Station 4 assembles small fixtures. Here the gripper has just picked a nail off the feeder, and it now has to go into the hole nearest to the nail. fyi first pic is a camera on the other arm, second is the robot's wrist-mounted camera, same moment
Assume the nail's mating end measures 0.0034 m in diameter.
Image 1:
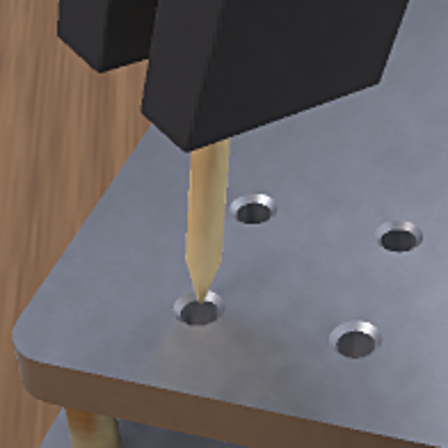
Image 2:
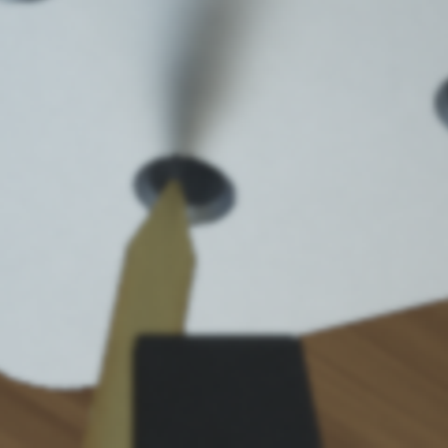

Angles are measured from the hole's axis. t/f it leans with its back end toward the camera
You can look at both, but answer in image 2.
true
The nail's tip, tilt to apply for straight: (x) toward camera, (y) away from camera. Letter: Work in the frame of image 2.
x
